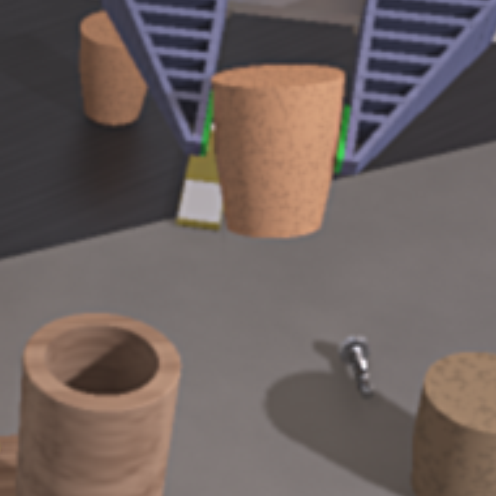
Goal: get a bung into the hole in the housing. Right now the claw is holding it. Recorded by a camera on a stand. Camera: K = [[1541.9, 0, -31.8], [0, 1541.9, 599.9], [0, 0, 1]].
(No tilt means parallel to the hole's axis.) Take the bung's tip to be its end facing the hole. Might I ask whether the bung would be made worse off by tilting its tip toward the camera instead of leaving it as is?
Yes

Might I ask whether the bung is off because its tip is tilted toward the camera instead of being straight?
Yes

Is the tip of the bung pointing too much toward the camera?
Yes

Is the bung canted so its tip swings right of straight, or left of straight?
Right

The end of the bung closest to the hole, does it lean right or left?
It leans right.

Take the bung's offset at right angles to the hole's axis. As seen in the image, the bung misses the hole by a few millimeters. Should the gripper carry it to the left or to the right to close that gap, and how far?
To the left, 35 mm

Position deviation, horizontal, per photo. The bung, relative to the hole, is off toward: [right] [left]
Right

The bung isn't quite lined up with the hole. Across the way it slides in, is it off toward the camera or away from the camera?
away
